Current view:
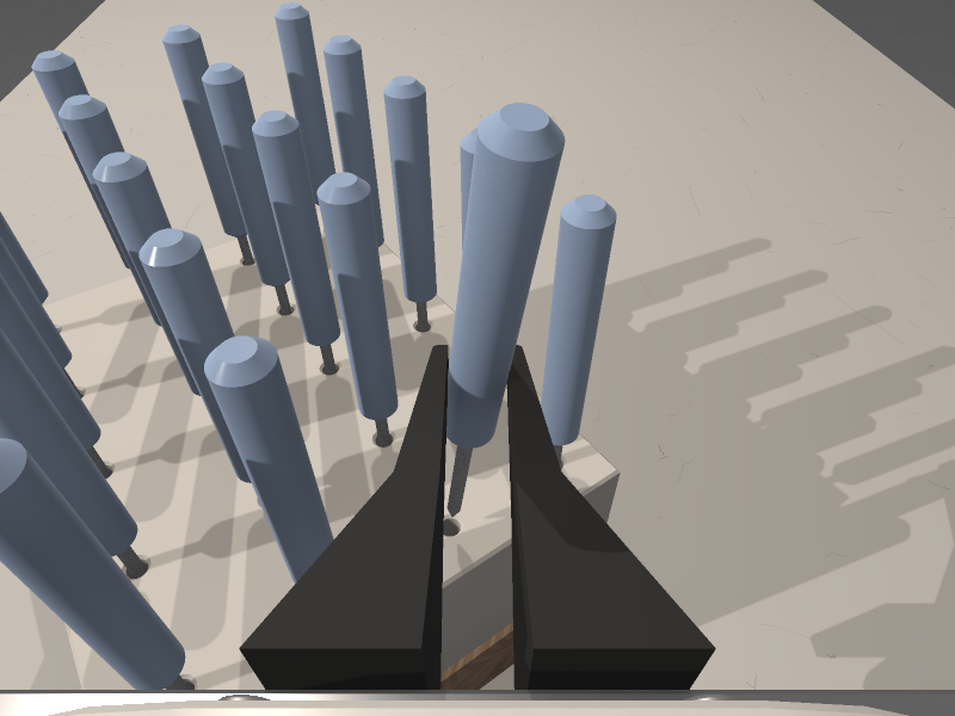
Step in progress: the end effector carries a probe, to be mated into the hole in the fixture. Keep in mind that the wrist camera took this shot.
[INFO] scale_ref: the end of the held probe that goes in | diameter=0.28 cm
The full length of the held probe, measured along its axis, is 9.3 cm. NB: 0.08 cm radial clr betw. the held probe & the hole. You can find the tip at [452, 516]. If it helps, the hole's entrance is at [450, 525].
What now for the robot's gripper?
Tilt the probe's top 6 deg left and 7 deg to the far side, pivoting on its tip. Move the probe 1 mm to the far side. Then push it straight in.
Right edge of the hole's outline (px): [460, 525]
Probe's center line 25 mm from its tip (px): [463, 457]
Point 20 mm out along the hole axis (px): [447, 471]
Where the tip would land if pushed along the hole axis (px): [453, 528]
